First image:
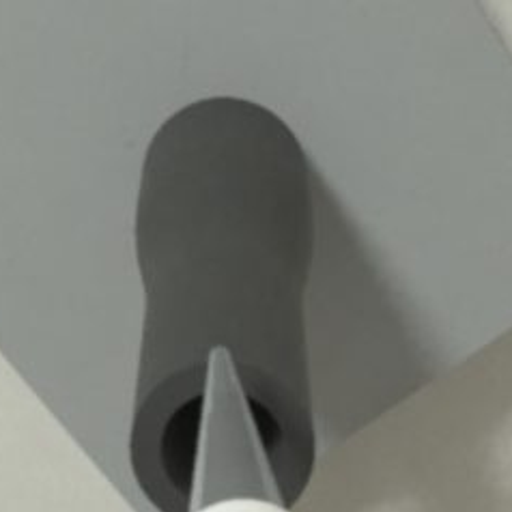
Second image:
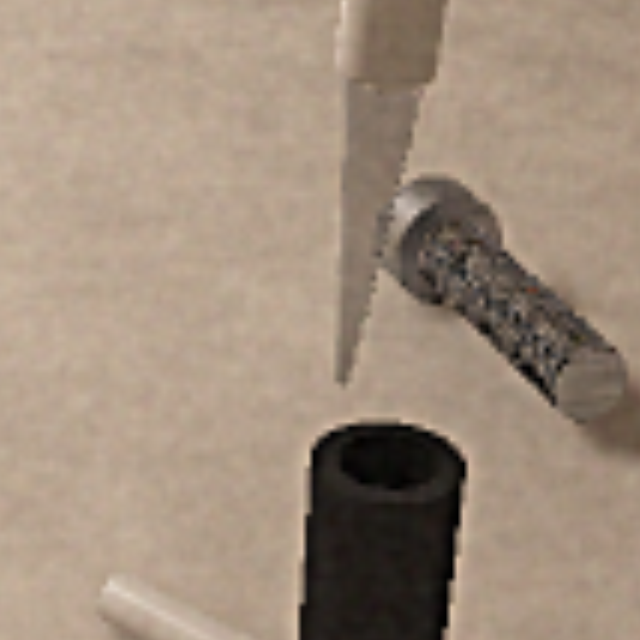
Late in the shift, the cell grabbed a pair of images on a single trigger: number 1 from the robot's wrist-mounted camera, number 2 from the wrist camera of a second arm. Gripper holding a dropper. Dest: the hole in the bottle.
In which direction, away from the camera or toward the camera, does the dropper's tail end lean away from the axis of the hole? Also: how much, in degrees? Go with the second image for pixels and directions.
Toward, 1°
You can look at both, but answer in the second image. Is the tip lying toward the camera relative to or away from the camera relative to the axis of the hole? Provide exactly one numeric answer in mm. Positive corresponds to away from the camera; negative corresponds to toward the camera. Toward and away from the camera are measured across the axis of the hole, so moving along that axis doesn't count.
9.4
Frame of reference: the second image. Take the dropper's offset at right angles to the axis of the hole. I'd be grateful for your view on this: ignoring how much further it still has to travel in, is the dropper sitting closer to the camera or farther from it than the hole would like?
farther
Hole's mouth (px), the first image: x=222, y=450
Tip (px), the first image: x=219, y=355
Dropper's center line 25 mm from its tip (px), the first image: x=233, y=481
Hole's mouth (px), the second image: x=388, y=461
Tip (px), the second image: x=342, y=381
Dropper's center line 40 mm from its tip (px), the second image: x=387, y=58
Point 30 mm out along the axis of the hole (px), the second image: x=408, y=218
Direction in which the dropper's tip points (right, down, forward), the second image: [-0.08, 0.83, 0.55]
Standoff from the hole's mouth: 4.6 mm
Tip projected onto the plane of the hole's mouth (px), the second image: x=339, y=415
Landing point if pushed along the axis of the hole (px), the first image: x=220, y=337
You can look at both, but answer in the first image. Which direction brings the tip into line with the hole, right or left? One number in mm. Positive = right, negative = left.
0.4
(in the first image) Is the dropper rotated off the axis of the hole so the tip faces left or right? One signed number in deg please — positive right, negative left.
-3
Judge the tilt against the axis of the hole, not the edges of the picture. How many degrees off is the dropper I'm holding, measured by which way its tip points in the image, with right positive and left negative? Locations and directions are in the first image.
-3°
